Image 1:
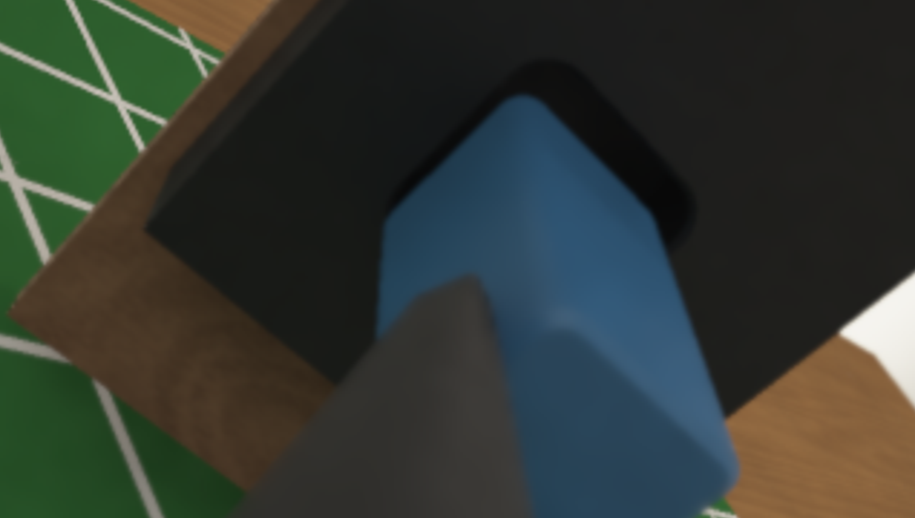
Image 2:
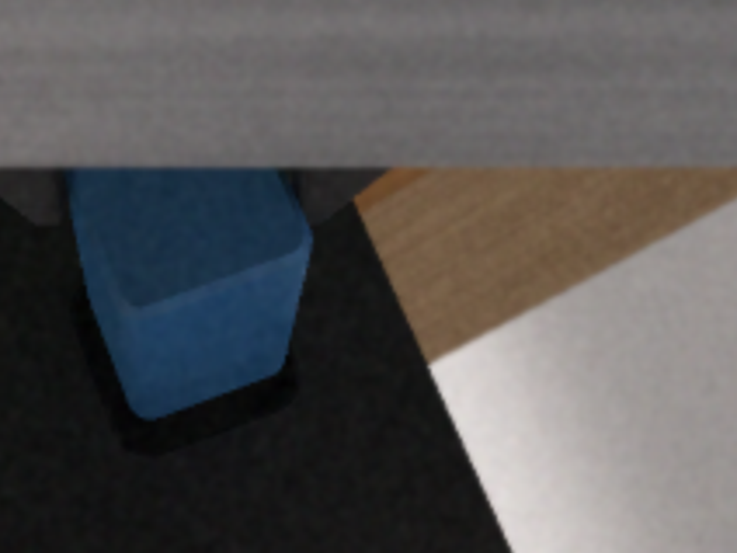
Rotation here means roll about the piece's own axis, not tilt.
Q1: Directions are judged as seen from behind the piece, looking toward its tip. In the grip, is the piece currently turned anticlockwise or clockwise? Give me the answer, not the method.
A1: Anticlockwise
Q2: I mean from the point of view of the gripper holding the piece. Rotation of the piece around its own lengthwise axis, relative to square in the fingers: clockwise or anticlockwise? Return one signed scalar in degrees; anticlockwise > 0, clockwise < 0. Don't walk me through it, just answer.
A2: 21
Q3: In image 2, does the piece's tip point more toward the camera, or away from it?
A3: Away
